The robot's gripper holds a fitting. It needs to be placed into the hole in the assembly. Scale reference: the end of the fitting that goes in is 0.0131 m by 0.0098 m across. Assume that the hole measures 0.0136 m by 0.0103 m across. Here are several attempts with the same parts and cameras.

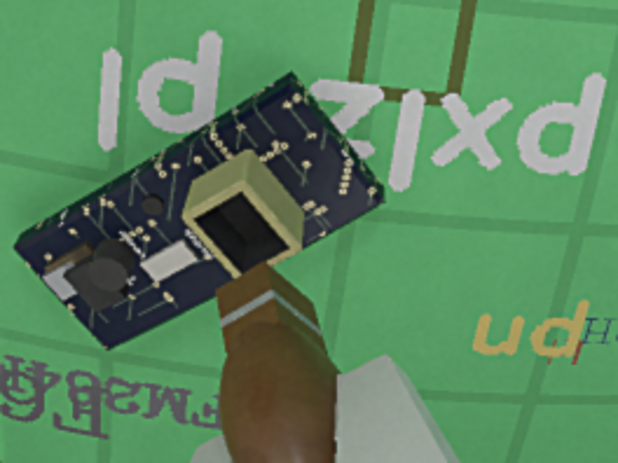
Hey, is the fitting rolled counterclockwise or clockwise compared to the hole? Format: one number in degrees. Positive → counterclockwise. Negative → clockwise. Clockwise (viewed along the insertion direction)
0
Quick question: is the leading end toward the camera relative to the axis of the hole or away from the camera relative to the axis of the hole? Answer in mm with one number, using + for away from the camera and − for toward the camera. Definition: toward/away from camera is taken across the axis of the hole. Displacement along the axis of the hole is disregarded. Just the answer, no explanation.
+5
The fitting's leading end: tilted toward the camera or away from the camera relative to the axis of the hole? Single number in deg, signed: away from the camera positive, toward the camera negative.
-8
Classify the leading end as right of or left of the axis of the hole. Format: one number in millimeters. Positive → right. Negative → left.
+5
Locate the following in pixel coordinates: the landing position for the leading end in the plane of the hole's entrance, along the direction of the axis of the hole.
(268, 264)

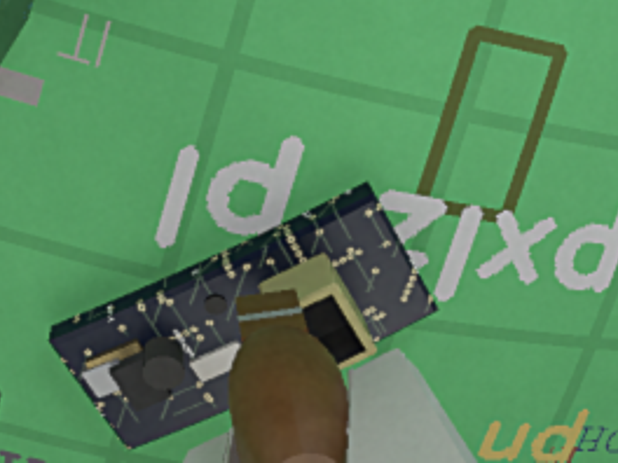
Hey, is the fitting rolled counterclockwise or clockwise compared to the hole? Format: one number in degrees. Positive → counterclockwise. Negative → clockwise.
-20
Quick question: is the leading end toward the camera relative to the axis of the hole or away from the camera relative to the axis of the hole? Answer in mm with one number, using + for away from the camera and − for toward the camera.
-6
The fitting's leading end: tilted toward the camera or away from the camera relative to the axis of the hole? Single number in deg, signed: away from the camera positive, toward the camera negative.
0
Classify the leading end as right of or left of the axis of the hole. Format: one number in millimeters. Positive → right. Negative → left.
-8
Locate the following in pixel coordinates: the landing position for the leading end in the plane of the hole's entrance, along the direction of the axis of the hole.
(268, 320)

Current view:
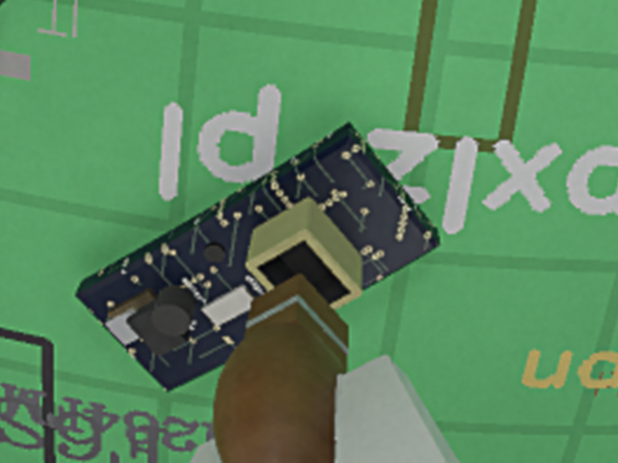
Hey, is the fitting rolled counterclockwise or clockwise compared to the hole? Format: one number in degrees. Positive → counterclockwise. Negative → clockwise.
0
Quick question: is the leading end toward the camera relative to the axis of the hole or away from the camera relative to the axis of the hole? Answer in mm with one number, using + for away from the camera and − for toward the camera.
0
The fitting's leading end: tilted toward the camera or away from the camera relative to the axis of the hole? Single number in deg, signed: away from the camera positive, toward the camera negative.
0
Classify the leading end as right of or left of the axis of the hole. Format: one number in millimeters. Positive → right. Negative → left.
0
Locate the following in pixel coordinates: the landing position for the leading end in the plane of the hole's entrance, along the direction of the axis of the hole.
(303, 280)

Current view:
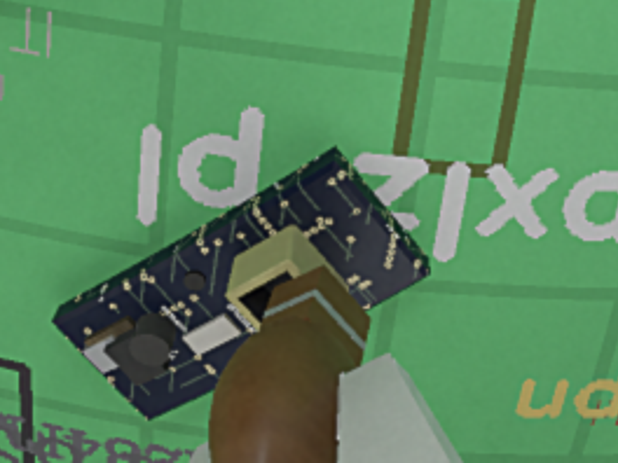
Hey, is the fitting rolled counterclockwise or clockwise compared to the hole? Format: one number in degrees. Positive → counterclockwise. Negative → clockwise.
0
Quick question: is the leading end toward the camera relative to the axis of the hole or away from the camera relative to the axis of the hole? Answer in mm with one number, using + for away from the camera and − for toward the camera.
-4
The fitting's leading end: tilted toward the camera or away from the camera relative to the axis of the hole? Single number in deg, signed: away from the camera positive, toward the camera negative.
-6
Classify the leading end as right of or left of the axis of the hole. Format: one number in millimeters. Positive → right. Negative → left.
+6
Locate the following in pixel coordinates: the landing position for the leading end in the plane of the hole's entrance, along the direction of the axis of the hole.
(323, 297)

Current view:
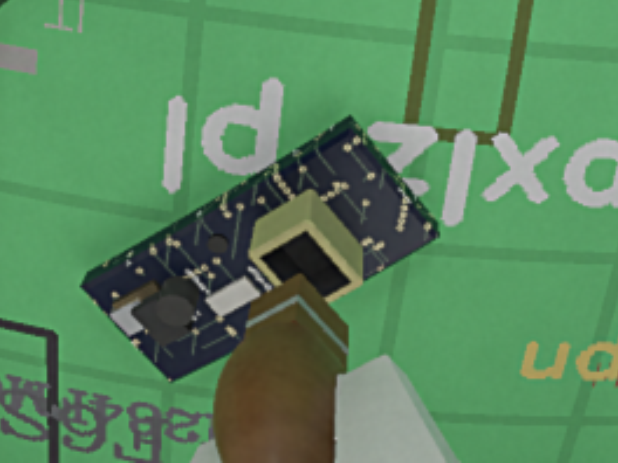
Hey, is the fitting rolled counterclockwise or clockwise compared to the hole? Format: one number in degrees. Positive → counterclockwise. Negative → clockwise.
0
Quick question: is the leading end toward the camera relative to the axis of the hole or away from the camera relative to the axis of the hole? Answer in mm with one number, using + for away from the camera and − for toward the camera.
0
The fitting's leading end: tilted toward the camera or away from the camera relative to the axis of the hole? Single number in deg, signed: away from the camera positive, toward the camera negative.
0
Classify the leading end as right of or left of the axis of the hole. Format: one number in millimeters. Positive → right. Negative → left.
0
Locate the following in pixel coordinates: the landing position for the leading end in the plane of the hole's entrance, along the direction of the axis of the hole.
(305, 270)

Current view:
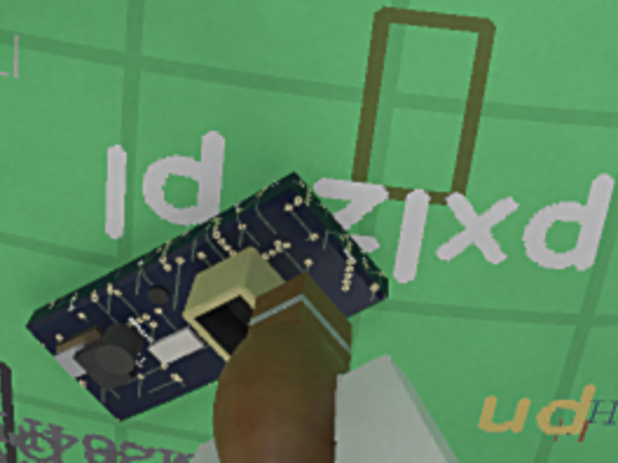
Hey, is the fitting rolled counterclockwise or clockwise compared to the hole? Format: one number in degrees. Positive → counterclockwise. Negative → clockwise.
-1
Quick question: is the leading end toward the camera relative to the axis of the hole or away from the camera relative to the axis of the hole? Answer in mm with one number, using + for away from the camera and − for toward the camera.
-9
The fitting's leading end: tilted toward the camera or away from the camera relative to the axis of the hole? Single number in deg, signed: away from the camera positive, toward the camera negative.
+2
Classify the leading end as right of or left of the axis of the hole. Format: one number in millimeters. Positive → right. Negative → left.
+9
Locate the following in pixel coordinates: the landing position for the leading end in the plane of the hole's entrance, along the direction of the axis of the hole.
(305, 304)

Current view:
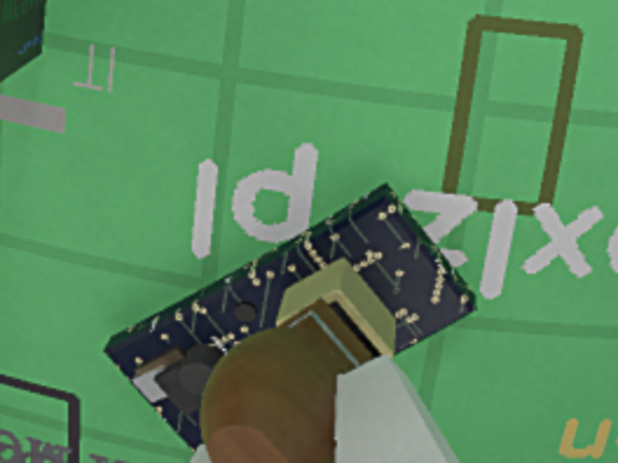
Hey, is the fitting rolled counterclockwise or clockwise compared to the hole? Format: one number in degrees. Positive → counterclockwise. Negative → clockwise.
+5
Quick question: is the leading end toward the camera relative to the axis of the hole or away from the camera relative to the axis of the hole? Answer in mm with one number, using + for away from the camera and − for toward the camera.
-2
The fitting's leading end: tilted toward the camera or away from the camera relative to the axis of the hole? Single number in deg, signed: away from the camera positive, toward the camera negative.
+8
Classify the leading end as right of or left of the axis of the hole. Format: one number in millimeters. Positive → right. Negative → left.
-2
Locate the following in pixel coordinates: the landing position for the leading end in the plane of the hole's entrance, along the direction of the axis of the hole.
(326, 332)

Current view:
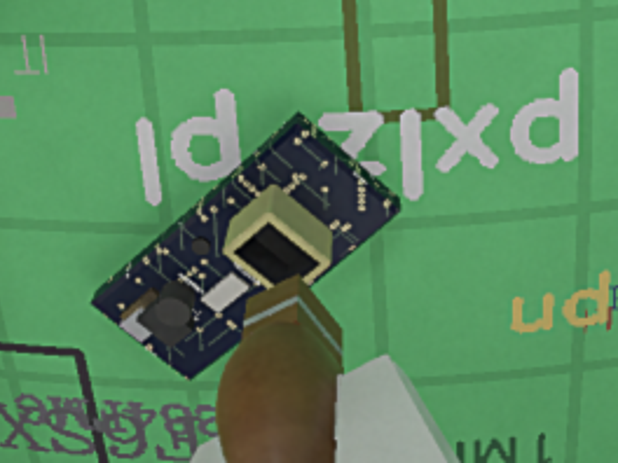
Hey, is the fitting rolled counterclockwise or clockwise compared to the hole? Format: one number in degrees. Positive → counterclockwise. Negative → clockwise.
-14
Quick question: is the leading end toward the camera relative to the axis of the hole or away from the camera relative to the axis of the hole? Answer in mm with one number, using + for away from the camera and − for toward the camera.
-7
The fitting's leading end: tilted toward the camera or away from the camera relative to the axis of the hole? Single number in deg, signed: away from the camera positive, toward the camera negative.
+1
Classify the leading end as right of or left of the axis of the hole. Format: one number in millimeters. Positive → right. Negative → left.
+4
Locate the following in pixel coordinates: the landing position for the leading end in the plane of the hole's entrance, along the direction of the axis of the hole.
(304, 230)
